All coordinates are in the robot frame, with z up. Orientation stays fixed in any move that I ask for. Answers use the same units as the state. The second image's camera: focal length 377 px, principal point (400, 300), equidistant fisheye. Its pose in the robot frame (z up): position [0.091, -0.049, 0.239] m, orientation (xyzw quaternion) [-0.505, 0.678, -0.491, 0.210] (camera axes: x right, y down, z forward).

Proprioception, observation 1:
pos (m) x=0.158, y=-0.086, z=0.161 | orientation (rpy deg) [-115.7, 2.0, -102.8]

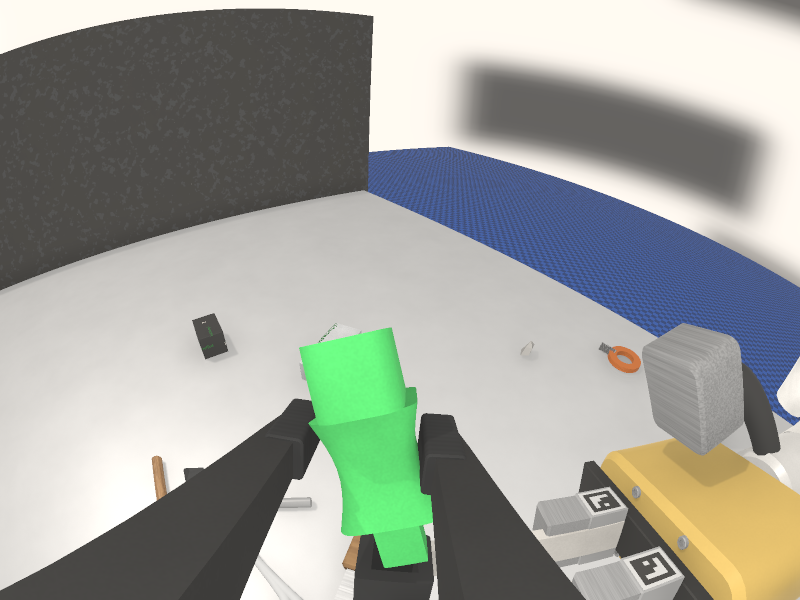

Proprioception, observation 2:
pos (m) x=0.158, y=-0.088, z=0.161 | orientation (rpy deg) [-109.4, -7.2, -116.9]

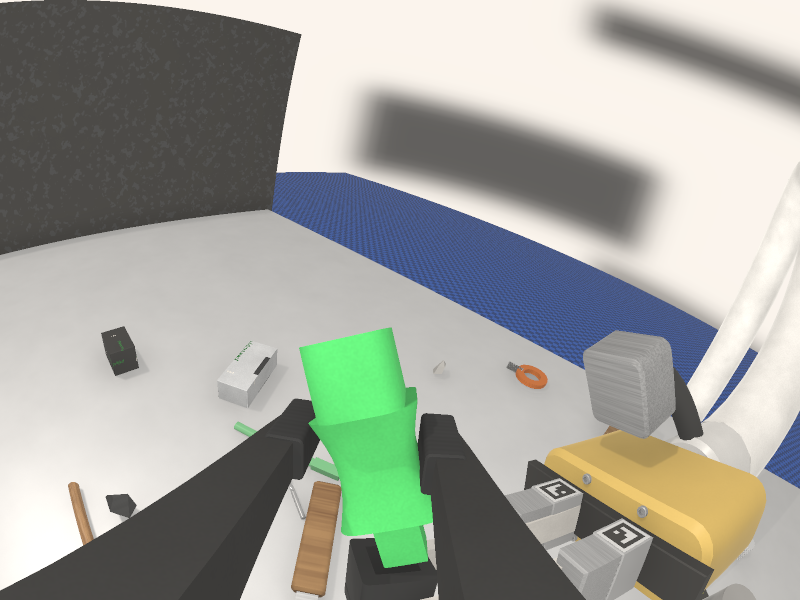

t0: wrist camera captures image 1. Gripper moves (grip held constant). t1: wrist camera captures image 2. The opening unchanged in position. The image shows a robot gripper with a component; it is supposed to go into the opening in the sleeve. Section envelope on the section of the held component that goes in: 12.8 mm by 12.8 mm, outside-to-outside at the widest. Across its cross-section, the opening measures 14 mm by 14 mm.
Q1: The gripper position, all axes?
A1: x=0.158, y=-0.088, z=0.161
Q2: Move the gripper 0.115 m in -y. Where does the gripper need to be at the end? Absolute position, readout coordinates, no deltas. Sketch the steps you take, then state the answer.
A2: Now at x=0.158, y=-0.088, z=0.161
Move by x=0.000, y=-0.115, z=0.000
x: 0.158 + 0.000 = 0.158
y: -0.088 - 0.115 = -0.203
z: 0.161 + 0.000 = 0.161
Final answer: x=0.158, y=-0.203, z=0.161
